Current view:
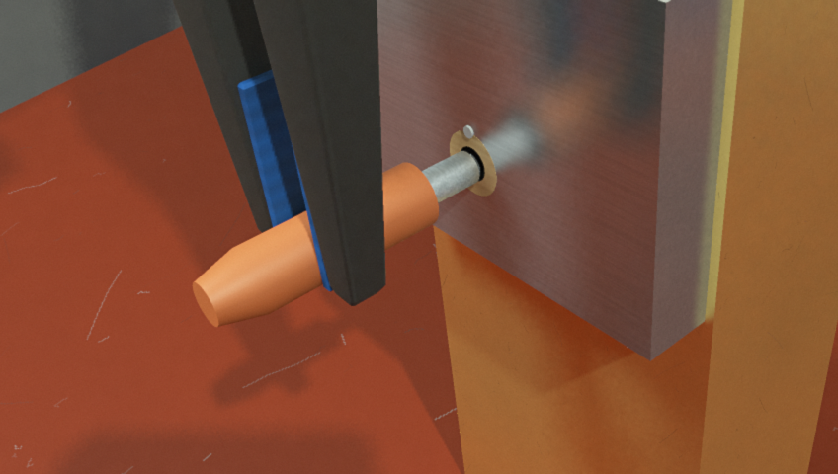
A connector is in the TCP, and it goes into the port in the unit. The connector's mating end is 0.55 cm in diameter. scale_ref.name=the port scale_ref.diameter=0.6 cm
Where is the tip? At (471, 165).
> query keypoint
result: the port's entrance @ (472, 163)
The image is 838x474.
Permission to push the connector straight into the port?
Yes. It's lined up and straight, so push it straight in.
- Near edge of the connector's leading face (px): (477, 162)
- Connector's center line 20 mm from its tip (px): (369, 218)
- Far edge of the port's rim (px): (463, 168)
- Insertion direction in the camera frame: [0.78, -0.44, 0.46]
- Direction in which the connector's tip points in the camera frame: [0.78, -0.43, 0.46]
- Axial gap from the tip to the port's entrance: 0.2 mm
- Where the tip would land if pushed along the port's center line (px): (472, 164)
